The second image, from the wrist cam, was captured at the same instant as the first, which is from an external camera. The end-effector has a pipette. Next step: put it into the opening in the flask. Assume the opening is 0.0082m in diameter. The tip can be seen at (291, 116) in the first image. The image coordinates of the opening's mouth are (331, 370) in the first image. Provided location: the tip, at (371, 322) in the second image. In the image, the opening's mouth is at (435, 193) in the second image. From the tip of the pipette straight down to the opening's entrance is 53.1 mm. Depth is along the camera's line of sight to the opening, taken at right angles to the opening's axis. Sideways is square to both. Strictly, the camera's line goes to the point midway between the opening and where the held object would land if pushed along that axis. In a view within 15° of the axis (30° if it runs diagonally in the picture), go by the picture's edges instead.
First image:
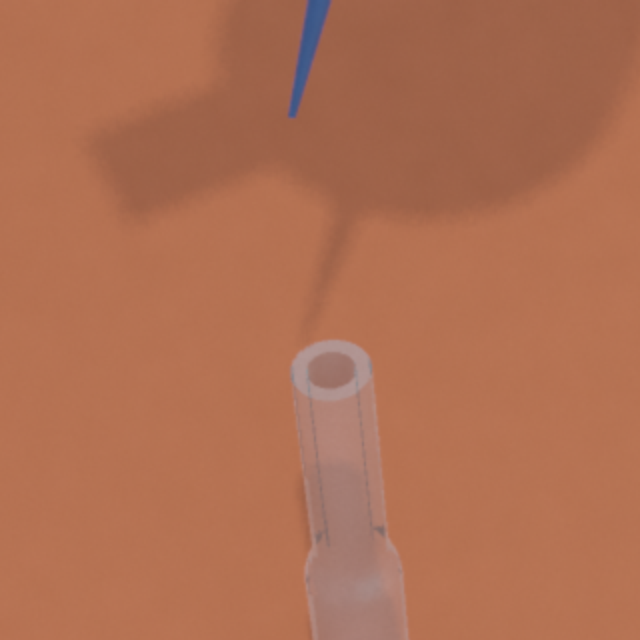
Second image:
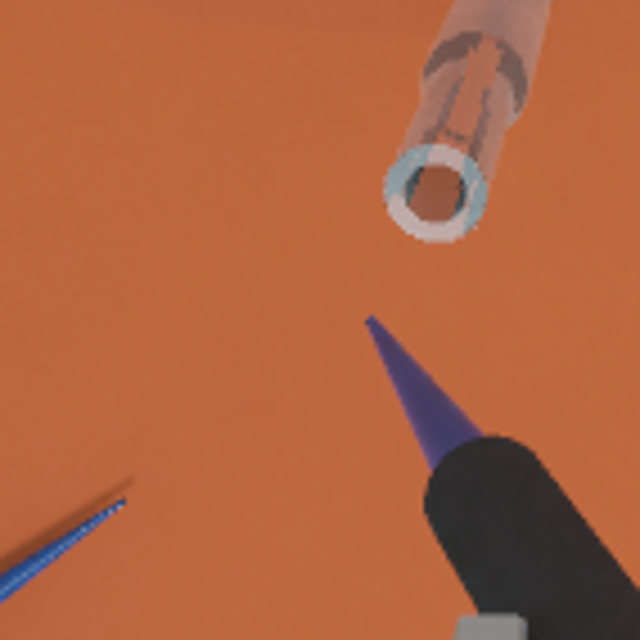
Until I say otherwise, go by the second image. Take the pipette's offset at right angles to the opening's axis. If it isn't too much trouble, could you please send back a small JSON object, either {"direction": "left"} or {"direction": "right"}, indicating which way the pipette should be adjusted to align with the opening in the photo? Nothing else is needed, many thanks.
{"direction": "right"}

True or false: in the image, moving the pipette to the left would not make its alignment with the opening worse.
False
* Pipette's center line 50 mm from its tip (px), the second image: (504, 522)
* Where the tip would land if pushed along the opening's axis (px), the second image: (433, 163)
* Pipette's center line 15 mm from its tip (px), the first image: (312, 29)

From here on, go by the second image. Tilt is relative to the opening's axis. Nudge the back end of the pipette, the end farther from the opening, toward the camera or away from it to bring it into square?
Away from it

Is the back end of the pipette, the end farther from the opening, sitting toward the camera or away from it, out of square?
Toward the camera
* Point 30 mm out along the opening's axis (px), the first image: (316, 241)

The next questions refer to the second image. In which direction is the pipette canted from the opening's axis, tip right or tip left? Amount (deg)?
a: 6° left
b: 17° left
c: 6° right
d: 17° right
b
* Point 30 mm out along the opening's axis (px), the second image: (405, 277)
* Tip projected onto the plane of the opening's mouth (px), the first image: (319, 354)

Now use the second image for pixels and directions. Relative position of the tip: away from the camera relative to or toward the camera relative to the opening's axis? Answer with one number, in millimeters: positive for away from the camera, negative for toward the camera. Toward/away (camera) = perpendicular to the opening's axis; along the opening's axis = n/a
-4

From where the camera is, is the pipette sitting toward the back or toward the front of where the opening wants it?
front

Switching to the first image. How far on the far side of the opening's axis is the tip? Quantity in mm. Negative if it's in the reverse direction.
4

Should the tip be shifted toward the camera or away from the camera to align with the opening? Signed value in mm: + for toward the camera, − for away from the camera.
4
